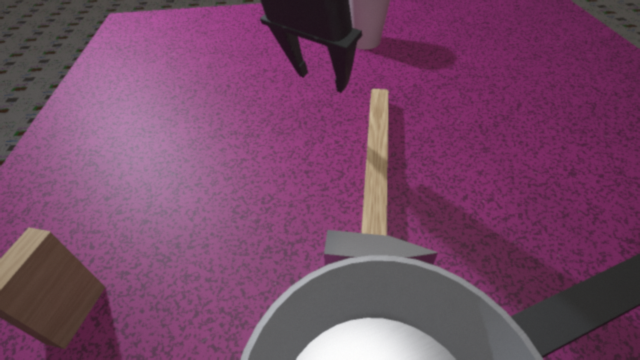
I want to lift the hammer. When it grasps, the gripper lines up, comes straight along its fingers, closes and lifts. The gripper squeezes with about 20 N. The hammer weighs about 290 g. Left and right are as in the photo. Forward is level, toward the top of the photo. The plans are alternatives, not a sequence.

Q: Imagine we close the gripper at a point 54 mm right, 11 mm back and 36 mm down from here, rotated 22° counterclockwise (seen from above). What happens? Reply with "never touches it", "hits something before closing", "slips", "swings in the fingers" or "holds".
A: never touches it

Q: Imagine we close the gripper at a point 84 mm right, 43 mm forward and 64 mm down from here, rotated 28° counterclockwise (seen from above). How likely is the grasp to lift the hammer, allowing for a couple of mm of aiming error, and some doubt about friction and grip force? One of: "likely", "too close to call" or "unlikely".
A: unlikely

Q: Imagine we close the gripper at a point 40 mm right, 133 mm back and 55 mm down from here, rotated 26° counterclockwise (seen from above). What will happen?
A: It's held firmly, and lifts cleanly.

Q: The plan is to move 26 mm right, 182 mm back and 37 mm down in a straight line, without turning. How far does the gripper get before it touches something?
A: About 165 mm

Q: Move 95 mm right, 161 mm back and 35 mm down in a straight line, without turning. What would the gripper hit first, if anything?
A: Nothing
